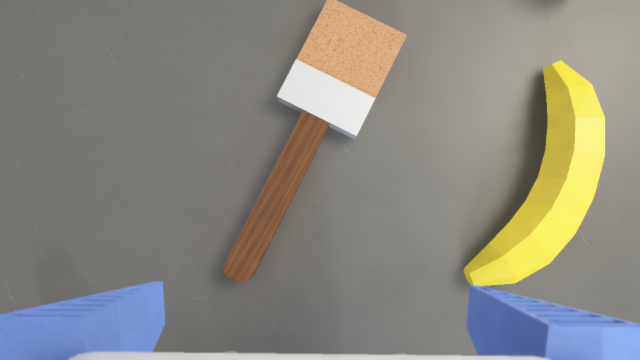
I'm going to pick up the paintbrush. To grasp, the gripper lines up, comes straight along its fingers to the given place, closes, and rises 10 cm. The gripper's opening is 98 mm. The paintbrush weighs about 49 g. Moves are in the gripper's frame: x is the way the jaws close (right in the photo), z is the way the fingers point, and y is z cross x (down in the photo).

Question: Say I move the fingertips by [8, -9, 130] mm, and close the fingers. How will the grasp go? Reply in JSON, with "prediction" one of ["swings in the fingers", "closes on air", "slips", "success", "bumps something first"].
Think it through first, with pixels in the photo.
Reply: Open fingertips: [251, 190] and [411, 192]
Their height above the table: 10 mm
Way in: clear.
The fingers overlap it by 4 mm from their tips.
Width at the pads: 19 mm
Once gripped, the pads press on it head-on.
Weight: about 49 g
Center of mass: [317, 115]
The pads can hold that.
Answer: {"prediction": "success"}

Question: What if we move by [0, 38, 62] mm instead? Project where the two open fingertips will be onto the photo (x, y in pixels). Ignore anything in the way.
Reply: [213, 316] and [418, 318]

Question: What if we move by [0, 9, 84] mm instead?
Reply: [221, 242] and [412, 244]
